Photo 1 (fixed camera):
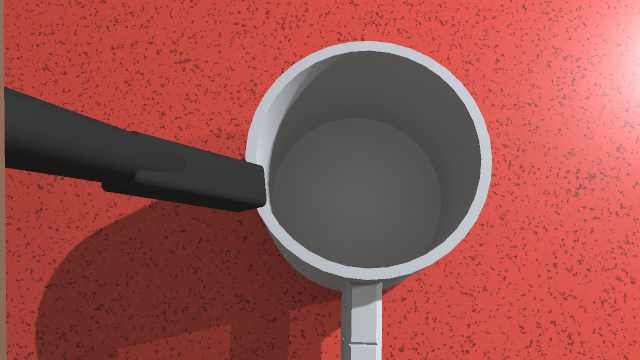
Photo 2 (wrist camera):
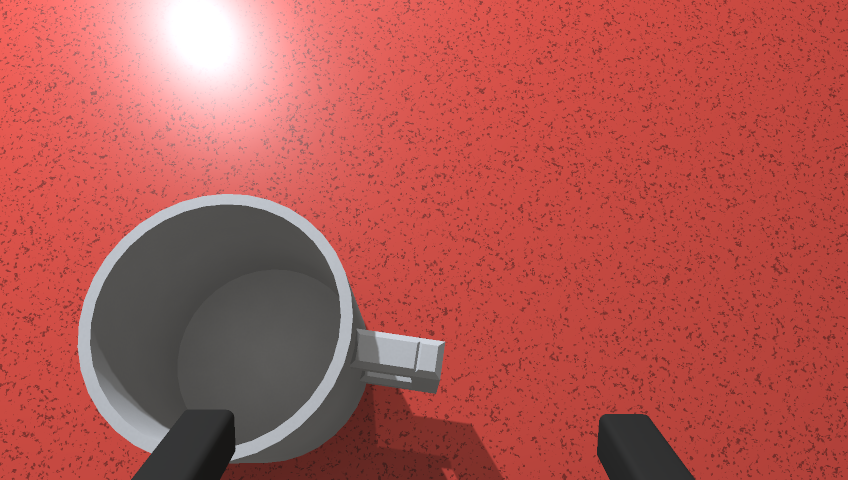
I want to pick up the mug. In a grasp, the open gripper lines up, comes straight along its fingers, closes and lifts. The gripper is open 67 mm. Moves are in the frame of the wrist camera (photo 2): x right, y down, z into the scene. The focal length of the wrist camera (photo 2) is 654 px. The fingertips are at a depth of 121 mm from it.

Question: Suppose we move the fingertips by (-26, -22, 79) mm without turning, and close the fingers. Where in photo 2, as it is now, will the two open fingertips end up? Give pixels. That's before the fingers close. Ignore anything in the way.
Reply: (224, 285) and (443, 287)

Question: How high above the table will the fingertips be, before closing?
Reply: 71 mm

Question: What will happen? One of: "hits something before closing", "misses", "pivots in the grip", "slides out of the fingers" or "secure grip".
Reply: secure grip

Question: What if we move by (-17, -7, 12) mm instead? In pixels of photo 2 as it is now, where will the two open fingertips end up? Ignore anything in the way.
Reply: (171, 382) and (500, 385)

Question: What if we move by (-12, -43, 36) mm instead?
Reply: (228, 206) and (507, 210)

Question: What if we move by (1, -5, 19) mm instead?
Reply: (265, 382) and (578, 385)

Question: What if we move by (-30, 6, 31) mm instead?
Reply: (144, 416) and (432, 420)
